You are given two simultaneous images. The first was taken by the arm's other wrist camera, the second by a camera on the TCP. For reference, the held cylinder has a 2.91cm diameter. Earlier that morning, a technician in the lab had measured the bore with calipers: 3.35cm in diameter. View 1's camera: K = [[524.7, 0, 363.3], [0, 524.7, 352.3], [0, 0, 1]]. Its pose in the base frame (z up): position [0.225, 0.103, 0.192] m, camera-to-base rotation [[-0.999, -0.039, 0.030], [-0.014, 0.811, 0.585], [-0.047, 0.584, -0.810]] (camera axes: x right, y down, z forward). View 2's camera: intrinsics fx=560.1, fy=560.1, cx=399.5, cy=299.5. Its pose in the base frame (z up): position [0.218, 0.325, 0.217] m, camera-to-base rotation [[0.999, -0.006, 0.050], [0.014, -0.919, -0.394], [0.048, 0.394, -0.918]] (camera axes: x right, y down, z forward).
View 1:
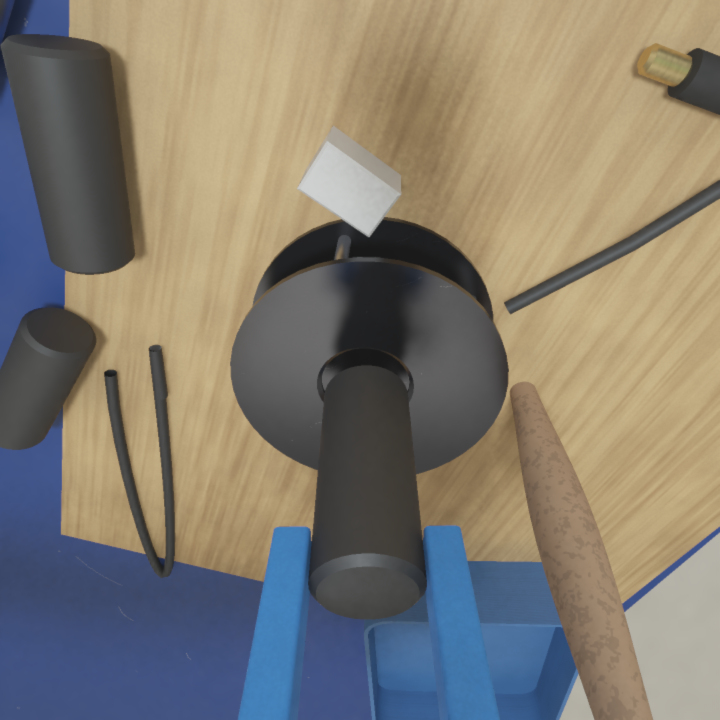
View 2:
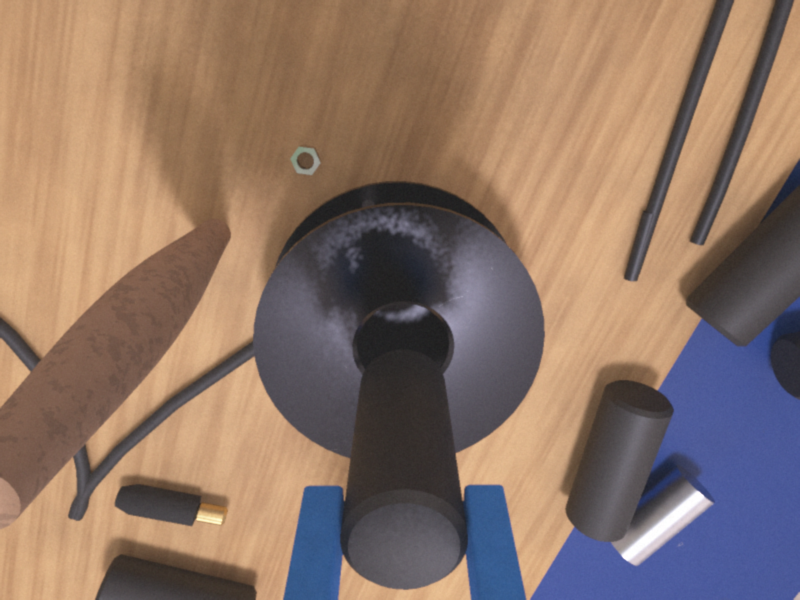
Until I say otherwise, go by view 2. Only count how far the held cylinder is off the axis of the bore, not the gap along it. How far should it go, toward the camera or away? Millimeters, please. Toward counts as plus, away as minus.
+7.2 mm
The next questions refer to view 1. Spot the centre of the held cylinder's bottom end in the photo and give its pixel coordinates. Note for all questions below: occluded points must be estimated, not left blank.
x=366, y=394
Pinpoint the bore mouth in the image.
x=365, y=387
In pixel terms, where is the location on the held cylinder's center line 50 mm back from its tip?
x=367, y=516
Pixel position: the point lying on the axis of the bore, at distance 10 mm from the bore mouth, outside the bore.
x=363, y=404
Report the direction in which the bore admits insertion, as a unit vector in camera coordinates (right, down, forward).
[0.05, -0.58, 0.81]
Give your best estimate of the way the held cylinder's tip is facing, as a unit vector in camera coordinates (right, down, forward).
[0.00, -0.61, 0.79]
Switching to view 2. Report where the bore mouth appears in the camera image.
x=403, y=348
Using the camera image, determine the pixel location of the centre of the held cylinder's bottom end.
x=402, y=385
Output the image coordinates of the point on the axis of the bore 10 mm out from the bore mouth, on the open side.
x=405, y=362
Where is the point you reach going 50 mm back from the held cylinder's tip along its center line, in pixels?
x=403, y=482
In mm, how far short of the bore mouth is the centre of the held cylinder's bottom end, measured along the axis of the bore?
12.7 mm
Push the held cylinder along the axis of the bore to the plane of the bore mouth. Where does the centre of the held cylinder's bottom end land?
x=401, y=366
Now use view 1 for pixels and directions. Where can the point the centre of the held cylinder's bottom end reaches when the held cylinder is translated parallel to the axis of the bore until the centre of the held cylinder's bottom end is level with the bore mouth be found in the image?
x=367, y=371
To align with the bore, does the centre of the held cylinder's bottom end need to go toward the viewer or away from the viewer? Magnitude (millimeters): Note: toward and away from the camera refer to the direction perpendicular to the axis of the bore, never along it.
Away, 7.4 mm
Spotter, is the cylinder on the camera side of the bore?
Yes
